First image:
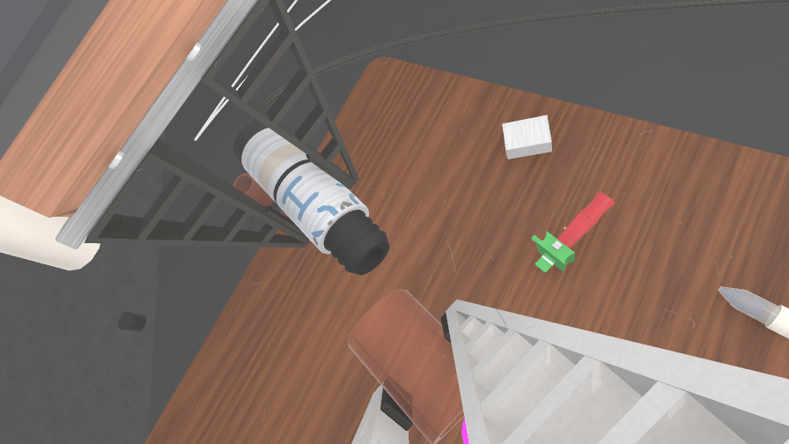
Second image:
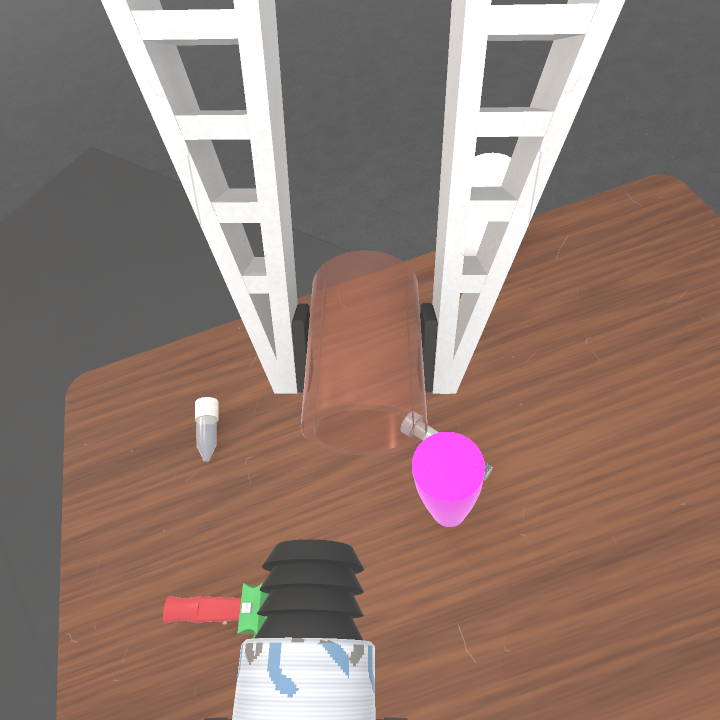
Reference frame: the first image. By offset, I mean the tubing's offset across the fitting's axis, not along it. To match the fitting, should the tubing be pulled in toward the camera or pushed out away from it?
Pushed out
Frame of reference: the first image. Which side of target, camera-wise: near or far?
Near.
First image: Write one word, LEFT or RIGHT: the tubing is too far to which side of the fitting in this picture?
LEFT
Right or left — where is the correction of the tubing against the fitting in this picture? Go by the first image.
Right
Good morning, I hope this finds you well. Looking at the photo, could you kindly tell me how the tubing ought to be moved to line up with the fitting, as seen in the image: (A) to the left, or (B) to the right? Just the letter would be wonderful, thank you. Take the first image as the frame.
B
